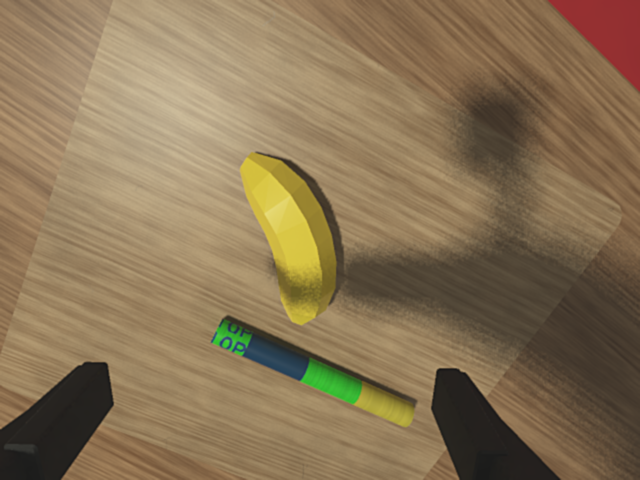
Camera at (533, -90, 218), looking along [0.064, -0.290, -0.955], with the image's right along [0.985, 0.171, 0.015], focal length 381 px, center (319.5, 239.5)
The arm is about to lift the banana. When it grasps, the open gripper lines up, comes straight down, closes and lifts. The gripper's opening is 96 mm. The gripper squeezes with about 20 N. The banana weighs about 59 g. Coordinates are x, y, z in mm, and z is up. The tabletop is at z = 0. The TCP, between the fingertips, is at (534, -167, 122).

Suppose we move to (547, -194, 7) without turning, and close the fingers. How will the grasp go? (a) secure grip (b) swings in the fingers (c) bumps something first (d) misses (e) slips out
a

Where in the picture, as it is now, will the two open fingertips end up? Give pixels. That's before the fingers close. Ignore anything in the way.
(229, 298) and (386, 302)

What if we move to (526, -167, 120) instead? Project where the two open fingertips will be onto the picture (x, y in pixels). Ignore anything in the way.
(89, 374) and (405, 379)

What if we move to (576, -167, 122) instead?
(252, 402) and (564, 407)

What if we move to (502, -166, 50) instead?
(122, 271) and (325, 276)

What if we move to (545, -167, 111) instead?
(164, 365) and (454, 370)

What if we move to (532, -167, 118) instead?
(114, 373) and (424, 379)

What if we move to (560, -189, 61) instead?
(235, 346) and (437, 350)

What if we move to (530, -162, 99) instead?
(136, 328) and (408, 333)
